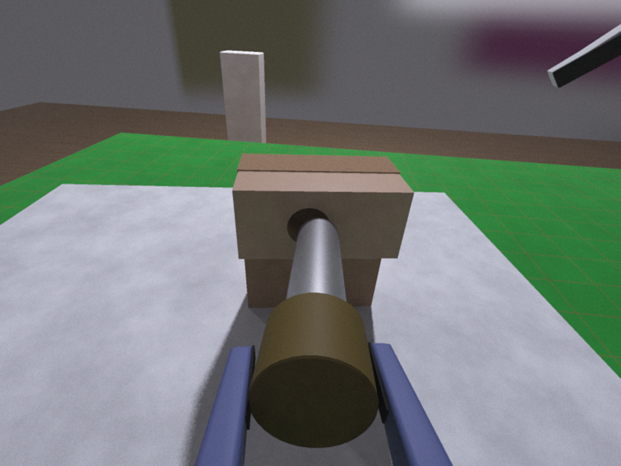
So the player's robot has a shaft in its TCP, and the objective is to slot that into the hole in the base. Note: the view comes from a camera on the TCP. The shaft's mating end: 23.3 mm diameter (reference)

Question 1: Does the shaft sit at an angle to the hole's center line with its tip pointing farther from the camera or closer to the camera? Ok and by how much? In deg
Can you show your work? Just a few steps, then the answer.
If it were straight, the shaft would be seen about 34° from end-on
It's seen about 23° from end-on
Its rear end leans 34 - 23 = 11° closer to the camera, so its tip points farther from the camera
=> 11° farther

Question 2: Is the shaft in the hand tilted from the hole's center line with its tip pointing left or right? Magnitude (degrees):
5° right

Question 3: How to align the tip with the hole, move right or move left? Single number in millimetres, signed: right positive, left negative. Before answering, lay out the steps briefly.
Tip at [318, 235], hole at [308, 227]
Gap along the axis ≈ 7.9 mm
Pushed straight in, it lands at [316, 227]
Its miss has a component of 8.1 px right
Scale that way ≈ 1.66 px/mm
Offset = 8.1 / 1.66 = 4.9 mm
=> -4.9
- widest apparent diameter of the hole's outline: 43 px
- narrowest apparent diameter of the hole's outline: 37 px
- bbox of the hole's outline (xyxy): [287, 208, 330, 244]
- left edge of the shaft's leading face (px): [301, 237]
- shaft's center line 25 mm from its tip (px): [317, 254]
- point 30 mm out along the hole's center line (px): [312, 257]
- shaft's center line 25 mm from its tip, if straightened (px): [322, 261]
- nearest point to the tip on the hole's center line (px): [309, 234]
